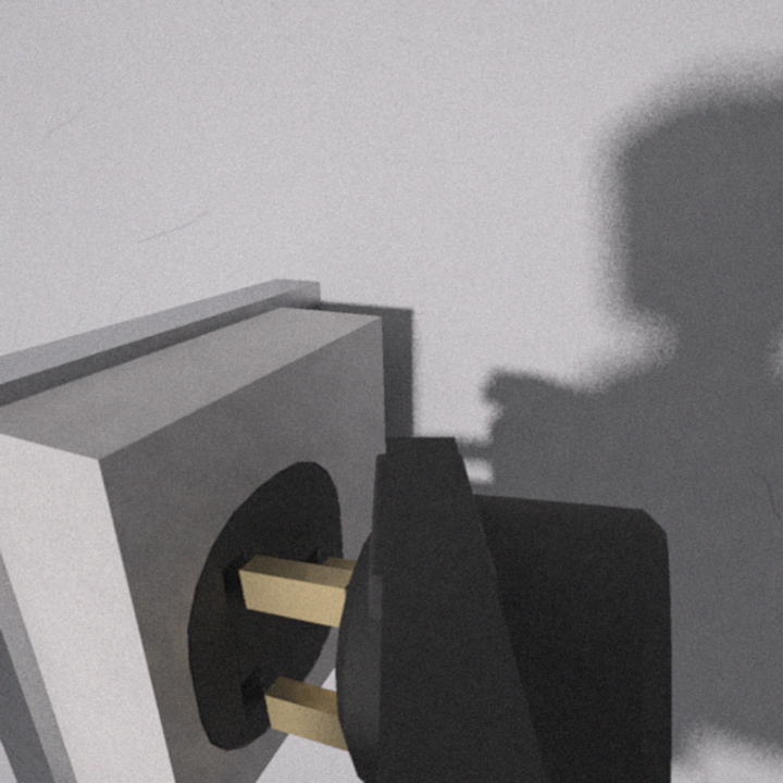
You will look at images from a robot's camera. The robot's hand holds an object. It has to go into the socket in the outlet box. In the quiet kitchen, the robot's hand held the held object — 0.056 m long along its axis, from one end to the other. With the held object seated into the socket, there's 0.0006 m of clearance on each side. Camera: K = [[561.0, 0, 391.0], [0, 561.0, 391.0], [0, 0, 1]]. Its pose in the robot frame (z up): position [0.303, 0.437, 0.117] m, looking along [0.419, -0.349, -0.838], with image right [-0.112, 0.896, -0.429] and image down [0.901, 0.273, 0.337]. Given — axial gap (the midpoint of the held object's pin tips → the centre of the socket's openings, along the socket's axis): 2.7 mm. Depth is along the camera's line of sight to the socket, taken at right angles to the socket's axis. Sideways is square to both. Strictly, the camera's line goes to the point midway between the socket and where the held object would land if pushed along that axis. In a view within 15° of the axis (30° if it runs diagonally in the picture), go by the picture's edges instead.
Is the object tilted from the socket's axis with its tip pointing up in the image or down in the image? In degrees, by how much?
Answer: down, 6 degrees
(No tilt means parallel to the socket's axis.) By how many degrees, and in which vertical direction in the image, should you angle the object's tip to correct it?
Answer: 6° up
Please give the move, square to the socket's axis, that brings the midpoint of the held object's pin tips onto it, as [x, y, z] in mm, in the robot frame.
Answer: [-0.3, 0.0, 0.1]
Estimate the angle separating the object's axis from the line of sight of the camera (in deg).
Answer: 59 degrees
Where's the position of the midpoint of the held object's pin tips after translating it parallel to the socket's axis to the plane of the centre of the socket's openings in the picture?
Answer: (282, 599)
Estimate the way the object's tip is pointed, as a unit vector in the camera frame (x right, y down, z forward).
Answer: [-0.91, -0.01, 0.41]
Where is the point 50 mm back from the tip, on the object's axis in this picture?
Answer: (616, 668)
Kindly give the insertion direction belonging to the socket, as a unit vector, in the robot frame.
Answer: [0.15, -0.99, 0.00]
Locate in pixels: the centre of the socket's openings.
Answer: (281, 598)
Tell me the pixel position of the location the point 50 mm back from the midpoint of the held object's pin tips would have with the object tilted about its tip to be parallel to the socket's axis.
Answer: (612, 715)
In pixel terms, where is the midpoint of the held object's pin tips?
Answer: (295, 604)
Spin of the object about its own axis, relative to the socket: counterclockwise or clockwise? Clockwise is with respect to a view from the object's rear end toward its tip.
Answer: clockwise
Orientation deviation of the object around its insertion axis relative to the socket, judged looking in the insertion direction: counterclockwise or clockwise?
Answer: clockwise
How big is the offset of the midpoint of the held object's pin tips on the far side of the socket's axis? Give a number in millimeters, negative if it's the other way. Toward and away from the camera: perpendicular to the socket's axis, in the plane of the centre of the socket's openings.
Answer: 0
